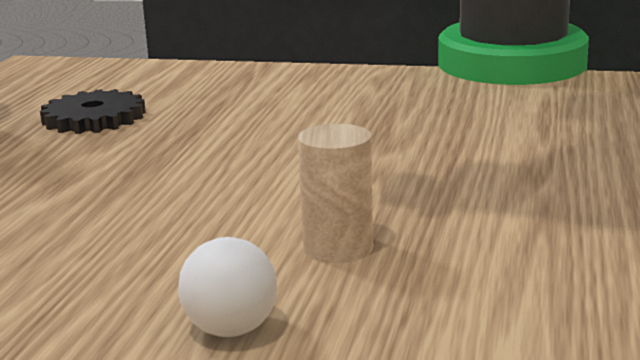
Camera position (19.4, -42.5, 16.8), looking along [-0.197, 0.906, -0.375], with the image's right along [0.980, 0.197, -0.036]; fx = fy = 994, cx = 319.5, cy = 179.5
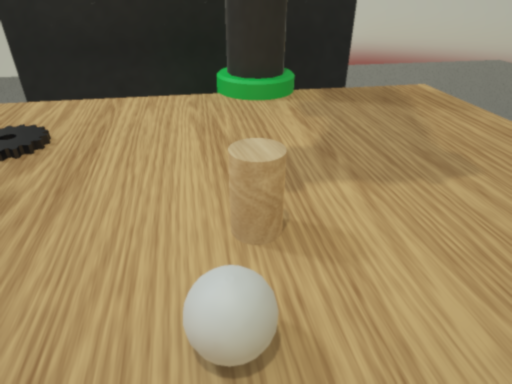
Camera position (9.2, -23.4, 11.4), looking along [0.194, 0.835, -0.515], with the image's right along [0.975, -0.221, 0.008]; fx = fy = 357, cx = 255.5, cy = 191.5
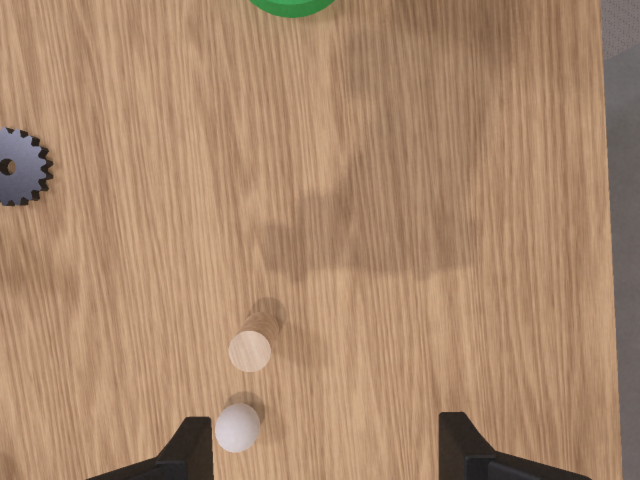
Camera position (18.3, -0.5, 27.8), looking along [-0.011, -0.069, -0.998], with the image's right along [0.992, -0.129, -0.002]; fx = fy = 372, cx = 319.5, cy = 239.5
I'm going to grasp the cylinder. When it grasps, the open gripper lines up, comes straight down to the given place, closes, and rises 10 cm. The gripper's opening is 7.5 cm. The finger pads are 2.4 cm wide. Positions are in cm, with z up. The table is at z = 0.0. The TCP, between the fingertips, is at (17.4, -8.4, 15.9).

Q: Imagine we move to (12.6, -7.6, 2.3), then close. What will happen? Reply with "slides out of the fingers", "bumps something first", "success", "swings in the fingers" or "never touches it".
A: success
